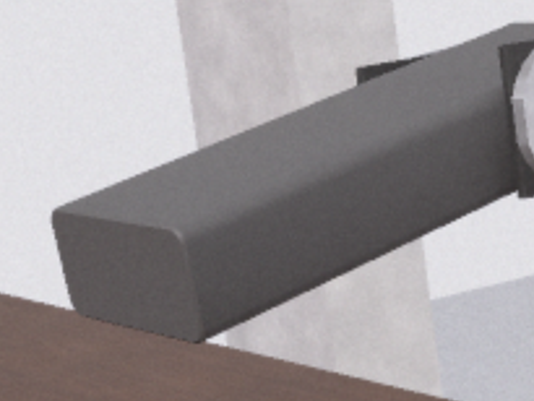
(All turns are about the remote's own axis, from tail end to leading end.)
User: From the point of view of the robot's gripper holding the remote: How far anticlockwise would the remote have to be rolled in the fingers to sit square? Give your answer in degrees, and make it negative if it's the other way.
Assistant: -8

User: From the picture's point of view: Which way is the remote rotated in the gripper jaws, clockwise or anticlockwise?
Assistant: clockwise

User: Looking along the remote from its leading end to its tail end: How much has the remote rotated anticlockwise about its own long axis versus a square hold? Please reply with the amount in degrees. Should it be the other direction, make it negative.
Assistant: -8

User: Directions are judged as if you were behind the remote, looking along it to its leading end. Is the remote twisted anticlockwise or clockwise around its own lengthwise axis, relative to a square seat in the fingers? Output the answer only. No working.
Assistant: anticlockwise
